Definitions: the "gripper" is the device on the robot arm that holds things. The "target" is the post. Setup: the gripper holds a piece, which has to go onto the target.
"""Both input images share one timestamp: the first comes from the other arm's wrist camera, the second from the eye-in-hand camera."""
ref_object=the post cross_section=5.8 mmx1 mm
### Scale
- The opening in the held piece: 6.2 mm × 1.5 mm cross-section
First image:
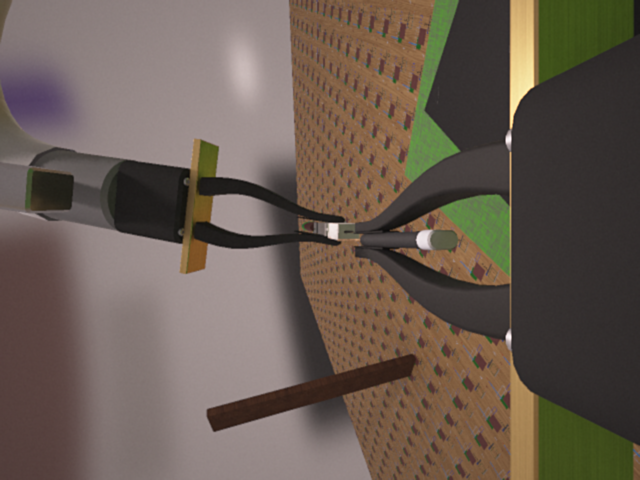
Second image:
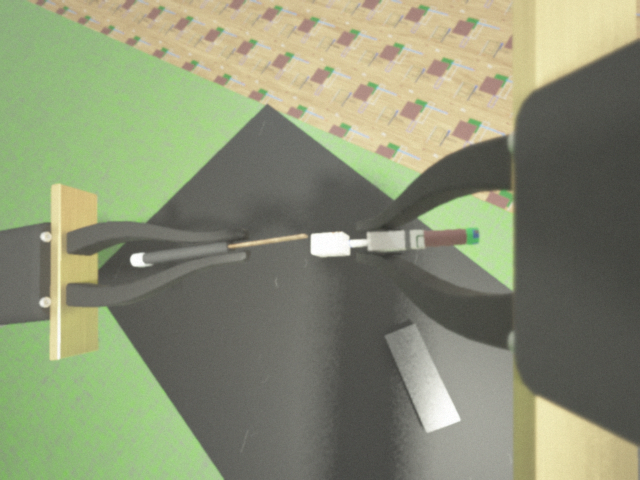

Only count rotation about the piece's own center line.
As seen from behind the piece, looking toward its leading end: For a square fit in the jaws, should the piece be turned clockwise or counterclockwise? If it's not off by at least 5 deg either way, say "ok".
counterclockwise

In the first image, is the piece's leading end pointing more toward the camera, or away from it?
toward

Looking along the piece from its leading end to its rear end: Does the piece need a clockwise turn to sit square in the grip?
yes
